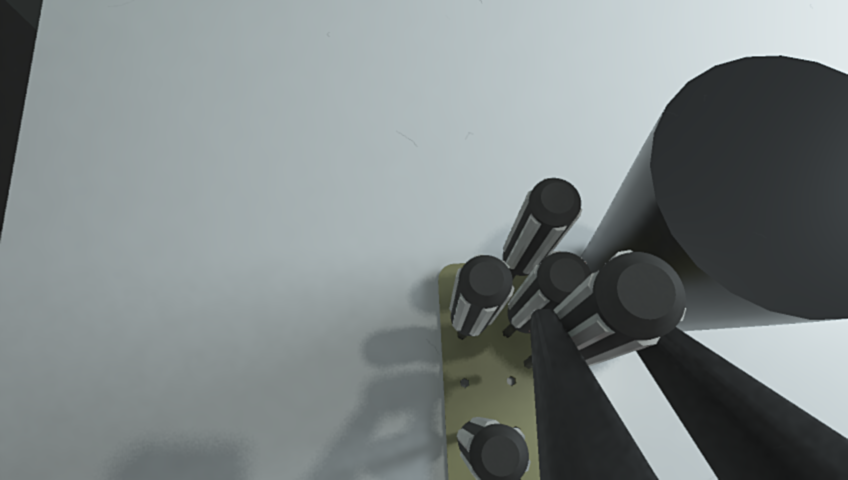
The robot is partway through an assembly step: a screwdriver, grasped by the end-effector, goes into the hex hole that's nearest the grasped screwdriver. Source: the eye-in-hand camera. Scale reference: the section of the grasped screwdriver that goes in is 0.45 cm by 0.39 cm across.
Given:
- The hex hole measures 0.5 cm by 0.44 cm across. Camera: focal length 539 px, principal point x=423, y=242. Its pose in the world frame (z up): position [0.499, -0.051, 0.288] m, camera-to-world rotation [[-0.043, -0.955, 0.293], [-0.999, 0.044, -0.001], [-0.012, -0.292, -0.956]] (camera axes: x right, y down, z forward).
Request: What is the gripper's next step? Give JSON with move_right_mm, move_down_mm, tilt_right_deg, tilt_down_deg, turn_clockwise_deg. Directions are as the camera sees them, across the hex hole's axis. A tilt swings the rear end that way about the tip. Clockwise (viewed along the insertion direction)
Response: {"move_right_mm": 0.9, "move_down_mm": 4.4, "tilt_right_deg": 1, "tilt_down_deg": 1, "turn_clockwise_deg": -2}
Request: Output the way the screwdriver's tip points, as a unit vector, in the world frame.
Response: [-0.02, -0.02, -1.00]
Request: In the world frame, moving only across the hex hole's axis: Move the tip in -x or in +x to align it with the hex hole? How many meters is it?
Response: 0.0044 m -x
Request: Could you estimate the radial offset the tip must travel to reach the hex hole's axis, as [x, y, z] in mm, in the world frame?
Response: [-4.4, -0.7, 0.0]
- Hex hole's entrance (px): x=511, y=380
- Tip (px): x=528, y=363
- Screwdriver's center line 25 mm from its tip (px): x=538, y=357
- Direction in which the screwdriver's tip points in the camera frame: [0.03, 0.31, 0.95]
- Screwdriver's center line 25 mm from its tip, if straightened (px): x=540, y=358
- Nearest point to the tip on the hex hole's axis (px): x=531, y=374
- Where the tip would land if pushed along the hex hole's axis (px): x=509, y=372
